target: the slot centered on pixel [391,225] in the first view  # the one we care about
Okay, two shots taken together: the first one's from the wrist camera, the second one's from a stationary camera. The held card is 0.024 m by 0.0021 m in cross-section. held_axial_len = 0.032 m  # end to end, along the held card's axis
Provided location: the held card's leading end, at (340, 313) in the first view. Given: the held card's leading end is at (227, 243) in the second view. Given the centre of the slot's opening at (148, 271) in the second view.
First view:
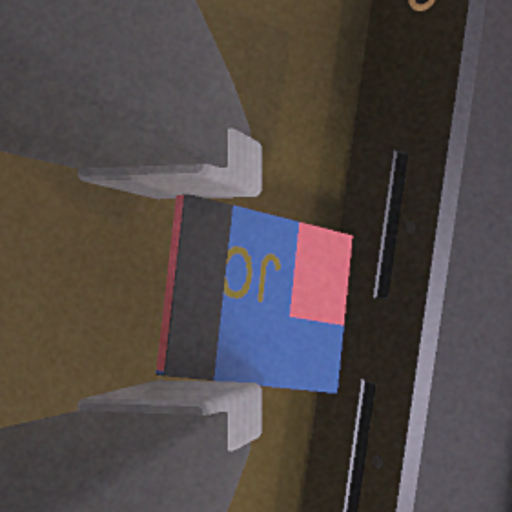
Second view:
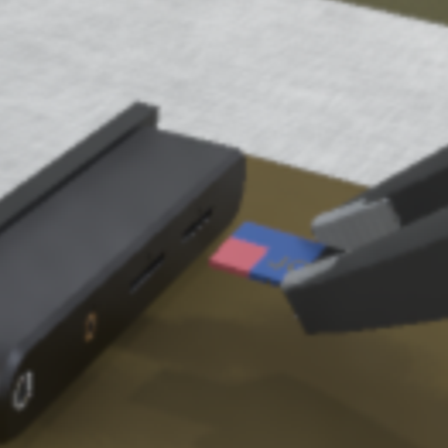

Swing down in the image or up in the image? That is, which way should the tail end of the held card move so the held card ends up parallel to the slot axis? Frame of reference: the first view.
Down

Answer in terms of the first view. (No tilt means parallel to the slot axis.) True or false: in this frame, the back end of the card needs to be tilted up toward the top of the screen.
False

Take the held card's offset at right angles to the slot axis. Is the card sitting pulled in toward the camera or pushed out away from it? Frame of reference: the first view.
Pulled in toward the camera, 7 mm.

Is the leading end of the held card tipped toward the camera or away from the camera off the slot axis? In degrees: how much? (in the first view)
Toward, 1°

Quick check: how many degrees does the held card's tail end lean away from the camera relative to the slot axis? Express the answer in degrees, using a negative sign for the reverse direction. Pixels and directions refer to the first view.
1

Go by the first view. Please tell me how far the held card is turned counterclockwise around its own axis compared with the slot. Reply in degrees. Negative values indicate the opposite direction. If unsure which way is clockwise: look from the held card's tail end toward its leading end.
7
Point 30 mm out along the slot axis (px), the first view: (255, 202)
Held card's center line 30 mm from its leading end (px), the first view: (182, 285)
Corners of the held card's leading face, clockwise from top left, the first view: (343, 236), (353, 235), (337, 393), (328, 392)
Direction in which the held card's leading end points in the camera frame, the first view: [0.74, 0.14, 0.66]
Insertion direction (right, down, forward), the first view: [0.74, 0.07, 0.67]
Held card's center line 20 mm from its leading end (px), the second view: (296, 264)
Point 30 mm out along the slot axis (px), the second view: (255, 299)
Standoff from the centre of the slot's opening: 1.6 cm
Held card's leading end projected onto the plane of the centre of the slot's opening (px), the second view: (170, 229)
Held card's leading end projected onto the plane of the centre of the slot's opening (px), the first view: (409, 318)

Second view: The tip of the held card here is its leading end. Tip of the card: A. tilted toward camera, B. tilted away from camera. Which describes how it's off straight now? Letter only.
B

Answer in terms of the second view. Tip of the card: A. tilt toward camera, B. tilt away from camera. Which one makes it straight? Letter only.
A
